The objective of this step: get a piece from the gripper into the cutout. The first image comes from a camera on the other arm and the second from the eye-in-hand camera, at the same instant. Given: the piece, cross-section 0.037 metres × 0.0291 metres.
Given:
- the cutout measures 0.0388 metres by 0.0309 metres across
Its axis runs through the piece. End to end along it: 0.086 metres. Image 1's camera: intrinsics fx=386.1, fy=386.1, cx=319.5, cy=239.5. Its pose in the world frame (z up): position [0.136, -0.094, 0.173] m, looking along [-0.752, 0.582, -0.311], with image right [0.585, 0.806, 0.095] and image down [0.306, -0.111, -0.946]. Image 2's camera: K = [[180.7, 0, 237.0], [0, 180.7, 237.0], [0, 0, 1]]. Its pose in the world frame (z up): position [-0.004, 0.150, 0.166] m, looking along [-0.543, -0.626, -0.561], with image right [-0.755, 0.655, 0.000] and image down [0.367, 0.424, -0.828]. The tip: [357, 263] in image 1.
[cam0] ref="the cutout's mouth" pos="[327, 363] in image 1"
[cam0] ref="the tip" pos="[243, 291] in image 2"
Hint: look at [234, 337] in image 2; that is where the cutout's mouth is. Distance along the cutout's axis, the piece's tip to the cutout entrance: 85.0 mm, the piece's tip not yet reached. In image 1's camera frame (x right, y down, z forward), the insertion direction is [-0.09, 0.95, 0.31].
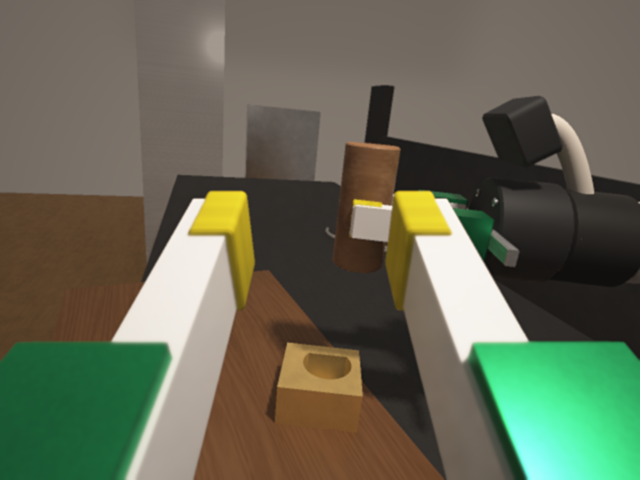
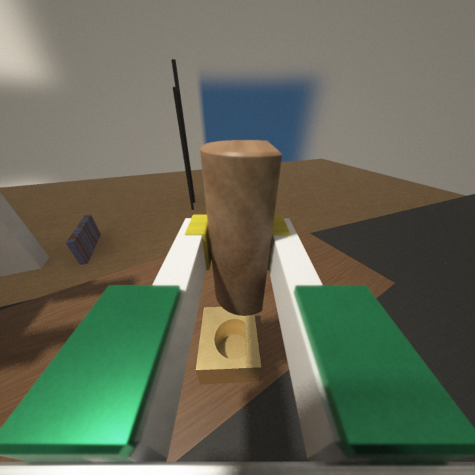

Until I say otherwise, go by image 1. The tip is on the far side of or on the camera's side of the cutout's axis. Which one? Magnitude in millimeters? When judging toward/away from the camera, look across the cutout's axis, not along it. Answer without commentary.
7.4 mm to the far side
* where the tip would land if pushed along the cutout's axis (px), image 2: [241, 351]
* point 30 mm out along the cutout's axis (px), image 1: [331, 330]
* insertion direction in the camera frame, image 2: [0.00, 0.83, 0.56]
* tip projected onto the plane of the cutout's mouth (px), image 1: [344, 360]
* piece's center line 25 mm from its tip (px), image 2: [244, 262]
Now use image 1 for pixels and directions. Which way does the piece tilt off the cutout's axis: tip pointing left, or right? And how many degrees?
0°
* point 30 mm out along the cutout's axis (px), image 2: [233, 320]
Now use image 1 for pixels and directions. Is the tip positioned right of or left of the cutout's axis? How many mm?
12.9 mm right
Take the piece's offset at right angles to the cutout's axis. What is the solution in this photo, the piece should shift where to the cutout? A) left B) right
A
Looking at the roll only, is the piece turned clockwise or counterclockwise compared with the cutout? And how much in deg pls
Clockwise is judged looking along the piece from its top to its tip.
2° clockwise
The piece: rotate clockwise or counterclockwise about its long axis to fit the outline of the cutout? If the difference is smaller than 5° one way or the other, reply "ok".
ok
